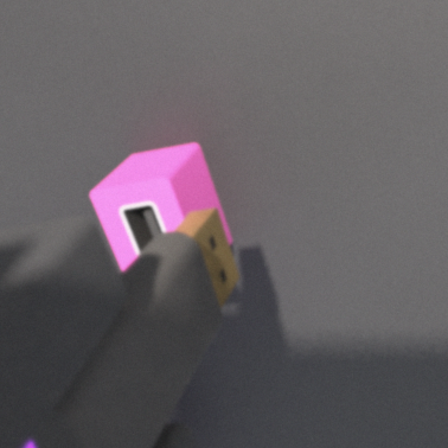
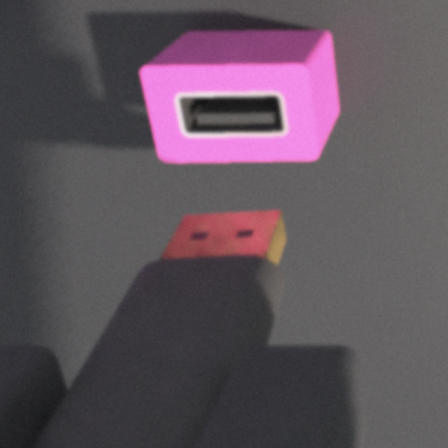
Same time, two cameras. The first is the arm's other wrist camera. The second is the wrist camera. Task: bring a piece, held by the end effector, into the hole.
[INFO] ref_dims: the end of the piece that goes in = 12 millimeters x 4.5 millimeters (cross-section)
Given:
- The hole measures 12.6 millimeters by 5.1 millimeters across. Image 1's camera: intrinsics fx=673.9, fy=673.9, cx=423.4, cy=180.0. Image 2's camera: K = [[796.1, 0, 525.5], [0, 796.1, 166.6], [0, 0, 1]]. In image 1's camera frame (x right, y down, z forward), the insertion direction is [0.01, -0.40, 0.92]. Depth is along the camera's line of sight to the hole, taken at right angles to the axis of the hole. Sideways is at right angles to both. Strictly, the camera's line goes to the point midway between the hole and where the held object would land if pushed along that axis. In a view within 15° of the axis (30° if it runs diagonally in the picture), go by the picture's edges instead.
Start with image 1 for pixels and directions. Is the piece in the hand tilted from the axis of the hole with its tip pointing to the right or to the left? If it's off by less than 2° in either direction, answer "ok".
Right
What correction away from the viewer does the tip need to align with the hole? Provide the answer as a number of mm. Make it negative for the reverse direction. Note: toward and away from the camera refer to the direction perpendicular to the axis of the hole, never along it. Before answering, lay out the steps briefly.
Image 1: tip at (215,245), hole at (150,241)
Image 2: tip at (236,227), hole at (232,114)
Let g be the gap along the axis, d the offset away from image 1's camera, and s the offset to the right in image 1
s ≈ 8.4 mm
In image 1 it looks -4.7 mm out along the axis: 0.58 g + 0.81 d - 0.05 s = -4.7
In image 2 it looks 8.8 mm across the axis (right is positive): -0.99 d - 0.11 s = 8.8
Solving: g = 6.3 mm, d = -9.8 mm
Final answer: 9.8
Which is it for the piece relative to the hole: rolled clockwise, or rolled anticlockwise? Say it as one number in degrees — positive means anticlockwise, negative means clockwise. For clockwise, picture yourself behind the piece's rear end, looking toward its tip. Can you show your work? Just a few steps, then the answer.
Across its tip, its midline runs from (203,209) to (226,280)
Matched to the hole, that would run from (203,209) to (226,280)
So it's rolled about 0°
Final answer: 0
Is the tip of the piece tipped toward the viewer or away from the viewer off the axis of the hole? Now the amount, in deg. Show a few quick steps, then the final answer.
If it were straight, the piece would be seen about 33° from end-on
It's seen about 31° from end-on
Its rear end leans 33 - 31 = 2° toward the viewer, so its tip points away from the viewer
Final answer: 2° away
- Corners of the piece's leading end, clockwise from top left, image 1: (189,211), (218,206), (240,277), (212,282)
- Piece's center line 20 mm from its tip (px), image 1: (165,314)
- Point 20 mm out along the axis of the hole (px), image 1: (94,312)
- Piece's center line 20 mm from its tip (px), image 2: (193,323)
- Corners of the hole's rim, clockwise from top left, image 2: (178,96), (279,95), (284,132), (185,133)
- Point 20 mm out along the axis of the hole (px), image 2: (175,186)
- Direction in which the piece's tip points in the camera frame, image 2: [-0.11, -0.43, 0.90]
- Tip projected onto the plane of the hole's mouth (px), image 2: (249,204)
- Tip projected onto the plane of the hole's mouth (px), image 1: (226,226)
